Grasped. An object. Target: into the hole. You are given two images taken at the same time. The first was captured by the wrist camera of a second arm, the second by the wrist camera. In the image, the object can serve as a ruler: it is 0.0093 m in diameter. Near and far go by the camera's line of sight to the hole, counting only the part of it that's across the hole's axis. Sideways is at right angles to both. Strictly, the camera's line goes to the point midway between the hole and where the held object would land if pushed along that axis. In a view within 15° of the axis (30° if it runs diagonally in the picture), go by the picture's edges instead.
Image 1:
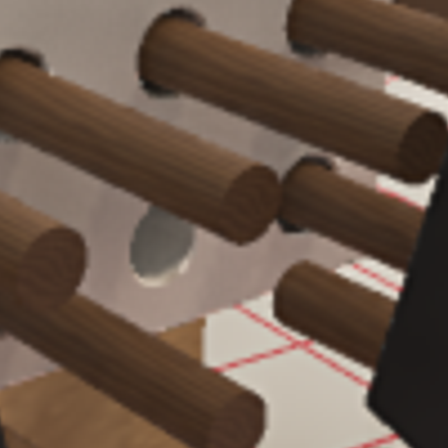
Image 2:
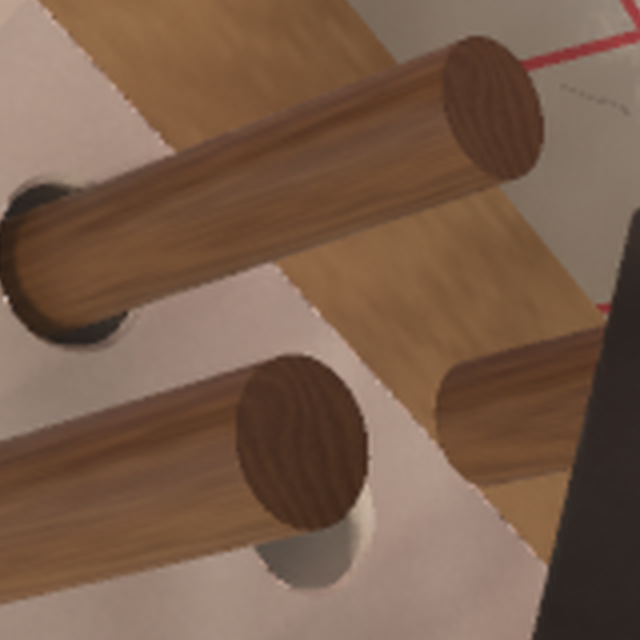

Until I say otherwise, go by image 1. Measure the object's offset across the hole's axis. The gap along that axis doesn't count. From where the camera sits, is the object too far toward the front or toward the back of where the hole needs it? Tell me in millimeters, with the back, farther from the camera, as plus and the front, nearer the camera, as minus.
+3 mm
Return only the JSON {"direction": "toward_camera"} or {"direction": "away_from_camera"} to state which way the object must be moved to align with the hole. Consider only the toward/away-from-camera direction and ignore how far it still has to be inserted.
{"direction": "toward_camera"}
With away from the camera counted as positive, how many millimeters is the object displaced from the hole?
3 mm
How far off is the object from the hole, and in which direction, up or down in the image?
2 mm up
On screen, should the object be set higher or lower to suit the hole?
lower
